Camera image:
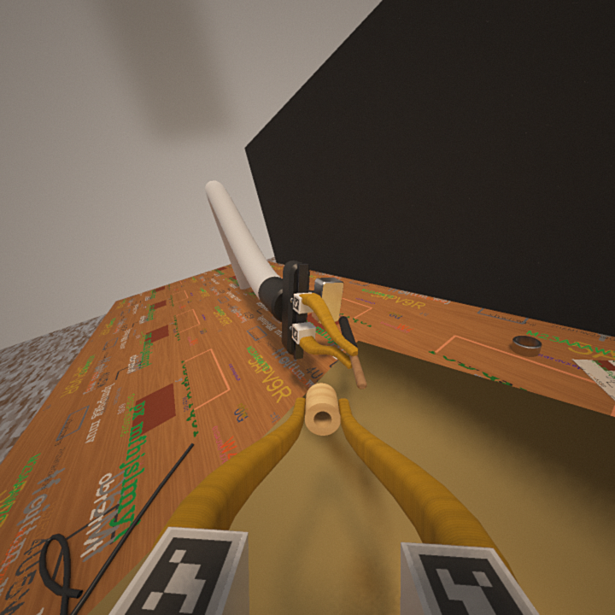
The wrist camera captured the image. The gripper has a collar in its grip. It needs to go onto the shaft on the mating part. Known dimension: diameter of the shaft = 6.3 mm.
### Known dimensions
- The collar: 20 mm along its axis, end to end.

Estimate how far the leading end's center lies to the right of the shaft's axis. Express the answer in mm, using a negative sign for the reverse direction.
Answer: -25.3

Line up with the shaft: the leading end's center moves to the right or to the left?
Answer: right

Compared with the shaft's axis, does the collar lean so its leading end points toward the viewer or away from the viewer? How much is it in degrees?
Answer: 7.0° away

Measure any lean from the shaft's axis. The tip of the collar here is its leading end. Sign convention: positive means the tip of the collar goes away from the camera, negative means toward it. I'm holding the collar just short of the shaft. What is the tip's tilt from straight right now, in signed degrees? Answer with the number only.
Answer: 7.0

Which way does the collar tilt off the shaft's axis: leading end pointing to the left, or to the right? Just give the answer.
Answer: left

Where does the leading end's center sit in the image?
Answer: [321, 397]

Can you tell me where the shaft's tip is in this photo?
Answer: [362, 386]

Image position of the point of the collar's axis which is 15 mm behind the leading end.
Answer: [322, 413]

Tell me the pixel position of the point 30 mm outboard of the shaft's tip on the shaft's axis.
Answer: [373, 424]

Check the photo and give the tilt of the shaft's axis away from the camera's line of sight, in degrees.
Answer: 37.1

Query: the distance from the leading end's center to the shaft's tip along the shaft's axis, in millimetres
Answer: 8.4

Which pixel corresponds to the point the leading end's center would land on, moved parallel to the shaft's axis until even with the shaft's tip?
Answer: [321, 388]
